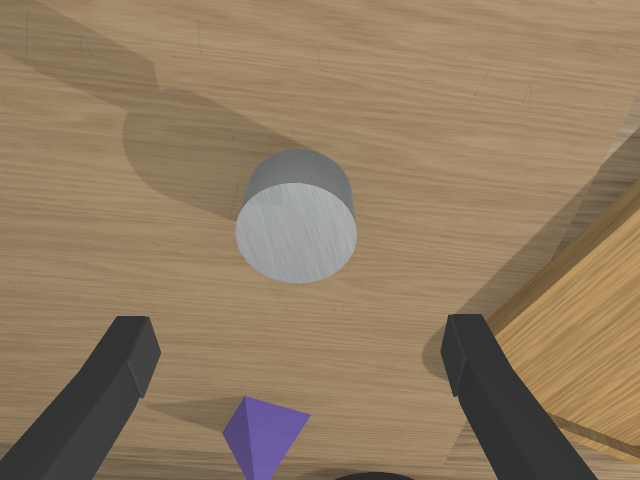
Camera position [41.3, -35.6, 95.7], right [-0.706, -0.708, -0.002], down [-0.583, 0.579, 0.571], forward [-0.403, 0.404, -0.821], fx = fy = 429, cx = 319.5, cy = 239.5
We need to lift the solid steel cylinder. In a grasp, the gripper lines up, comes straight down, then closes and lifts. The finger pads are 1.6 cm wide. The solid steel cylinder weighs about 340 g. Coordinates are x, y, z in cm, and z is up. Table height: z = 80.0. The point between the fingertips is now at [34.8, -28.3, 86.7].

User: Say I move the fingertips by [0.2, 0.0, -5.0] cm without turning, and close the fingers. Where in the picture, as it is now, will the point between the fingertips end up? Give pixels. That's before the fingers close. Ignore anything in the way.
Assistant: [299, 236]

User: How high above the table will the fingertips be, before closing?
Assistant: 1.7 cm

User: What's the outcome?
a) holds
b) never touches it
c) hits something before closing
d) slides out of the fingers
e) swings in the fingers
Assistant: a

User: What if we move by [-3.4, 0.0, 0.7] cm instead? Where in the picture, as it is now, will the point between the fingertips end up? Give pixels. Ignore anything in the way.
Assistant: [374, 401]

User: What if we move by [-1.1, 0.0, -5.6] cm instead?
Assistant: [324, 247]

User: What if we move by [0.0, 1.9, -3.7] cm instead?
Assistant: [269, 287]
